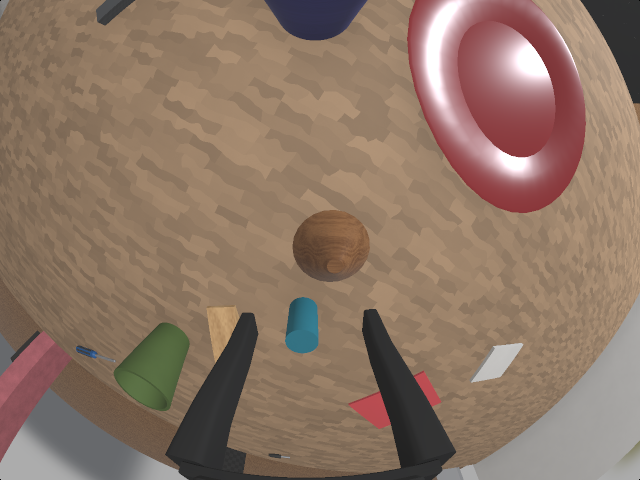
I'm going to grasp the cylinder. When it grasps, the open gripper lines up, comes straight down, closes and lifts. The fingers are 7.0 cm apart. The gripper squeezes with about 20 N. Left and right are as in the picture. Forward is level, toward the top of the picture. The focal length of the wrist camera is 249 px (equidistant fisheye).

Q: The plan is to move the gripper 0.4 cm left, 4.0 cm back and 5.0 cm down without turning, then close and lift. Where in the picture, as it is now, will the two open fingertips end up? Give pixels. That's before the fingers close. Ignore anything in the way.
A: (268, 322) and (345, 320)

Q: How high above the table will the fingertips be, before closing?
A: 1.0 cm

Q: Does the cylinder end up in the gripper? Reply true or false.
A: true

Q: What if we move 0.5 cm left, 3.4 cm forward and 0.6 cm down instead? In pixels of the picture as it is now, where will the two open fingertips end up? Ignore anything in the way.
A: (243, 275) and (356, 271)

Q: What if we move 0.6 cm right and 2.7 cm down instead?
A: (271, 302) and (364, 298)
